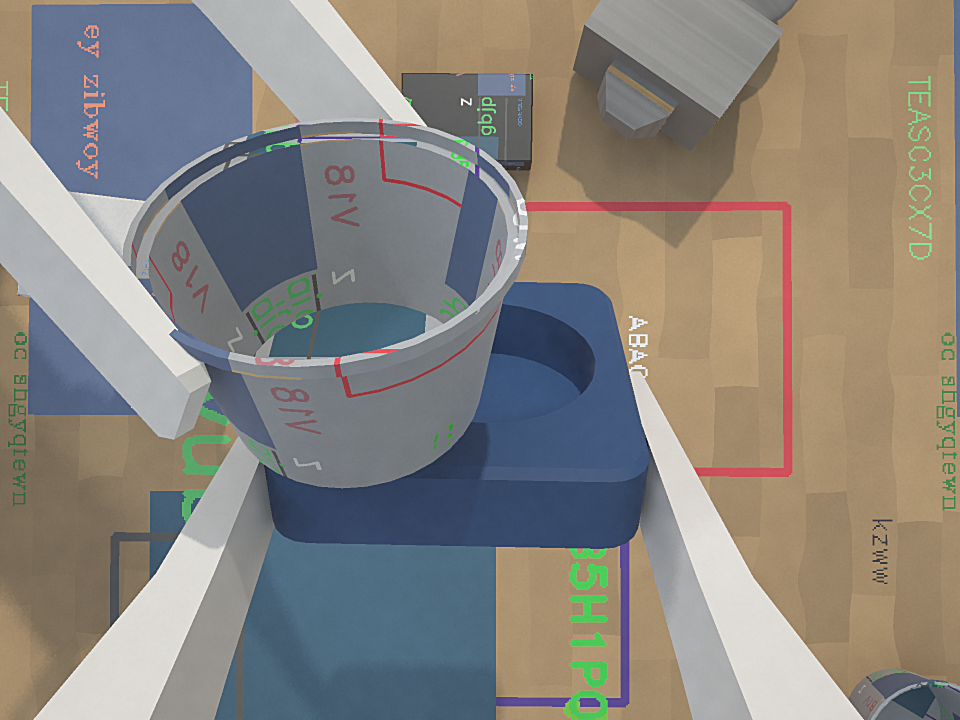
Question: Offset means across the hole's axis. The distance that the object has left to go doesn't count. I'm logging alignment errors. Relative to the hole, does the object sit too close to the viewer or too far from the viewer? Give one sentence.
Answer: It sits too close to the viewer.
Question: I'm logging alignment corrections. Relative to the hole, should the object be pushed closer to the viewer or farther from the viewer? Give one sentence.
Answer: It should be pushed farther from the viewer.
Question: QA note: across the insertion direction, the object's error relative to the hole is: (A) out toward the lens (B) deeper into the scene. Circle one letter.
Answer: A
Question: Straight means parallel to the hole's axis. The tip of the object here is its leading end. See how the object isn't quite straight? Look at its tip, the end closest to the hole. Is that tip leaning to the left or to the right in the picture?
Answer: Right
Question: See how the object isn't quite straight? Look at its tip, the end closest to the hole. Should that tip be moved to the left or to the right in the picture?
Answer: Left
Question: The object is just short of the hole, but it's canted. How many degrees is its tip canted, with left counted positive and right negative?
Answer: -3°
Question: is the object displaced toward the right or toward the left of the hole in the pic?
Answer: toward the left
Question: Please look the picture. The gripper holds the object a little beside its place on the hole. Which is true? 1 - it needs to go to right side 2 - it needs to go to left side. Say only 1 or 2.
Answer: 1
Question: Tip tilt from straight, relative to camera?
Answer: 13° away from the camera.
